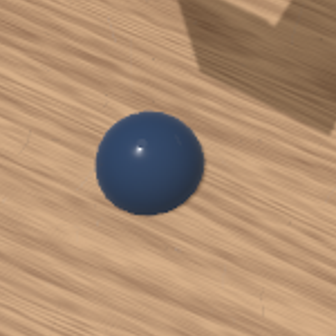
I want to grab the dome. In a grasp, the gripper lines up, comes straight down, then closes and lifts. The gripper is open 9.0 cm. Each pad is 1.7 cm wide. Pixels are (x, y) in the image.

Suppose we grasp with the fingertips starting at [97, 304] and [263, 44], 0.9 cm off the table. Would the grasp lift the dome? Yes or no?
No
